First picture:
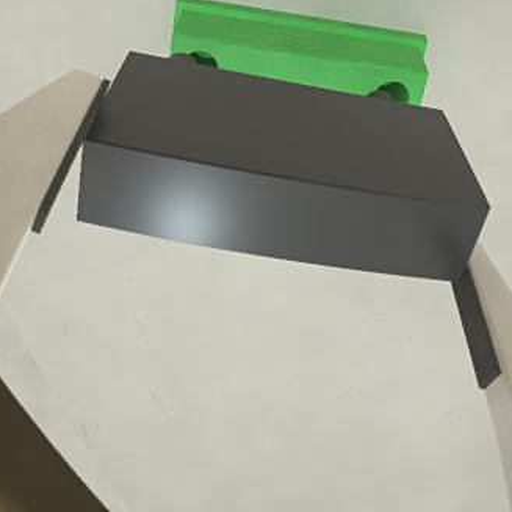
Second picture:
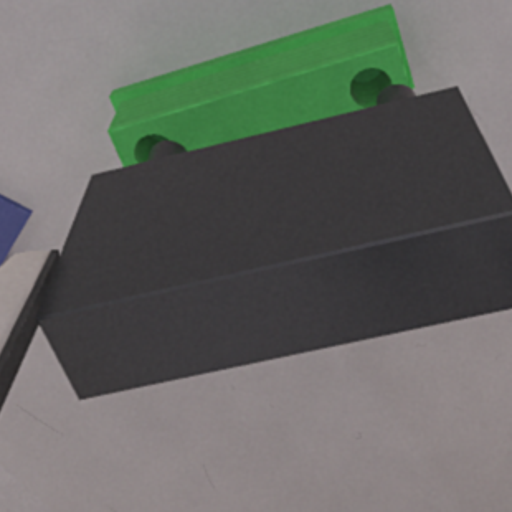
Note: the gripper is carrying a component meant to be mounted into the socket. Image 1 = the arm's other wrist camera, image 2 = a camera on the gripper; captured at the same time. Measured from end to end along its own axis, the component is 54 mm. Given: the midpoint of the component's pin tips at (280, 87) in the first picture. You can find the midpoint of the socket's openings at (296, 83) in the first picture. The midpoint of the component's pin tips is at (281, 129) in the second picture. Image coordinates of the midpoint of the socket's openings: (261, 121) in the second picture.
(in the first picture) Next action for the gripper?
Tilt the component's back end 3 degrees away from the camera, pivoting on its leading end. Roll it 3 degrees counterclockwise, as seen from its back end. Move the component 3.8 mm right and 1.4 mm away from the camera. Then push it straight in.
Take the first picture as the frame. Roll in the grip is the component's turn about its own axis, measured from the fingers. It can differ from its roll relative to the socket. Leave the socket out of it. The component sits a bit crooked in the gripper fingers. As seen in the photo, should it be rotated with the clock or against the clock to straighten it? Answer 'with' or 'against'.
with
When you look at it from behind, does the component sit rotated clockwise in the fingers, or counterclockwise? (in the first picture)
counterclockwise
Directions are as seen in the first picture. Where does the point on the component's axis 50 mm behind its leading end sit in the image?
(283, 206)
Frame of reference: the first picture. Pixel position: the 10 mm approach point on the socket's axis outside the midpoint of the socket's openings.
(296, 102)
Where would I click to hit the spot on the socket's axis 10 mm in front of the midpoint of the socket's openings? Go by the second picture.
(260, 141)
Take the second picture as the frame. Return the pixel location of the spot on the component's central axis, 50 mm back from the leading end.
(284, 292)
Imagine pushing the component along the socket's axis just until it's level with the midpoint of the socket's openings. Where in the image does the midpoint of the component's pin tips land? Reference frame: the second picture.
(280, 119)
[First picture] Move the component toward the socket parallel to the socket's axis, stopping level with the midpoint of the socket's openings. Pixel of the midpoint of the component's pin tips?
(281, 77)
